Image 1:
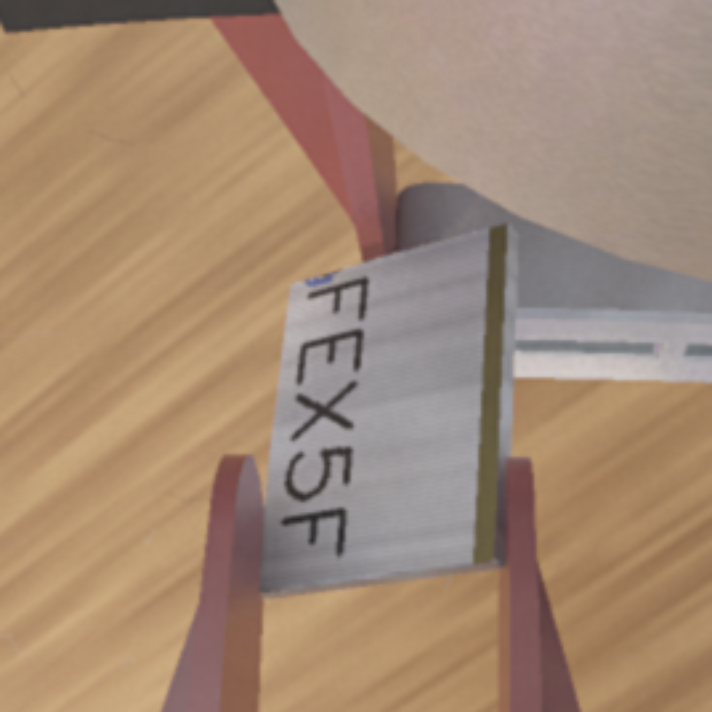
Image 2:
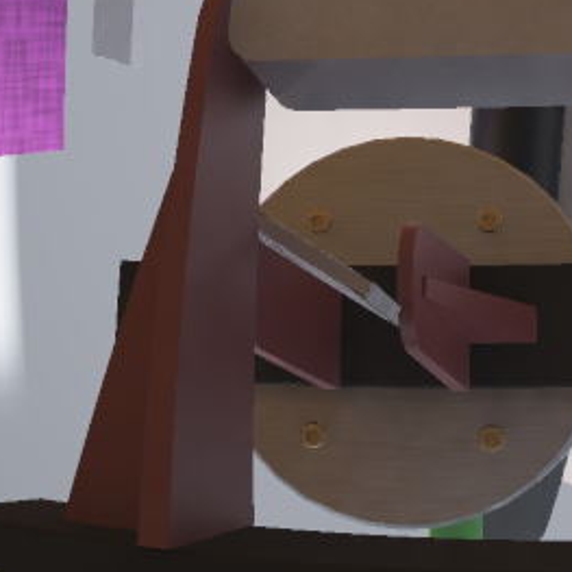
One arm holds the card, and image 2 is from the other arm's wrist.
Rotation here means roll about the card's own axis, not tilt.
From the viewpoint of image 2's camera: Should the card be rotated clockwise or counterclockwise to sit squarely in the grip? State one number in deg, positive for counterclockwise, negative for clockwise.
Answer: 30.5

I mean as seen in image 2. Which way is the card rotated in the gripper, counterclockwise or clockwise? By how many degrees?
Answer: 30.5° clockwise

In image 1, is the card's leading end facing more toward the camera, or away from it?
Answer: away

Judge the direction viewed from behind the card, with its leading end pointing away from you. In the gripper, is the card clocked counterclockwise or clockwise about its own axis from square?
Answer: counterclockwise

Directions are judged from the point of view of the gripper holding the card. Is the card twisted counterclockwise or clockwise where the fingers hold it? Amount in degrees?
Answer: 30.5° counterclockwise
